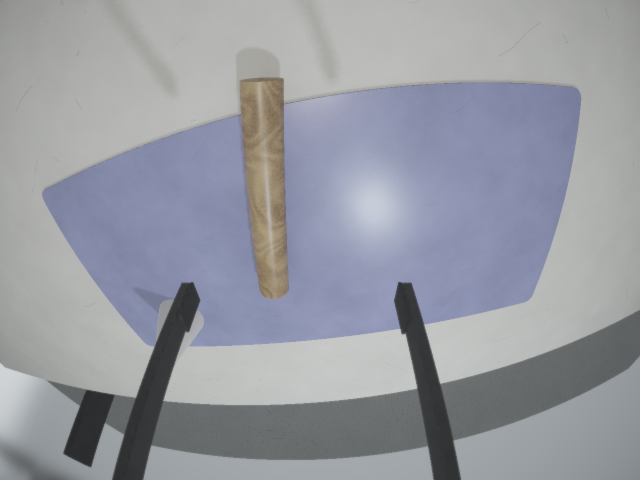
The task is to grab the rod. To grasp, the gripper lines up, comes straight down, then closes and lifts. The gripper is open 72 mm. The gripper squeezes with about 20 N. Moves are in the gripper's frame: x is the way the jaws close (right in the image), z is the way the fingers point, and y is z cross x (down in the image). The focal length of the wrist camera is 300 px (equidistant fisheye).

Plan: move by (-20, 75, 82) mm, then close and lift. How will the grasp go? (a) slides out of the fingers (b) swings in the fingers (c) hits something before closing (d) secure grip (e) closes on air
d
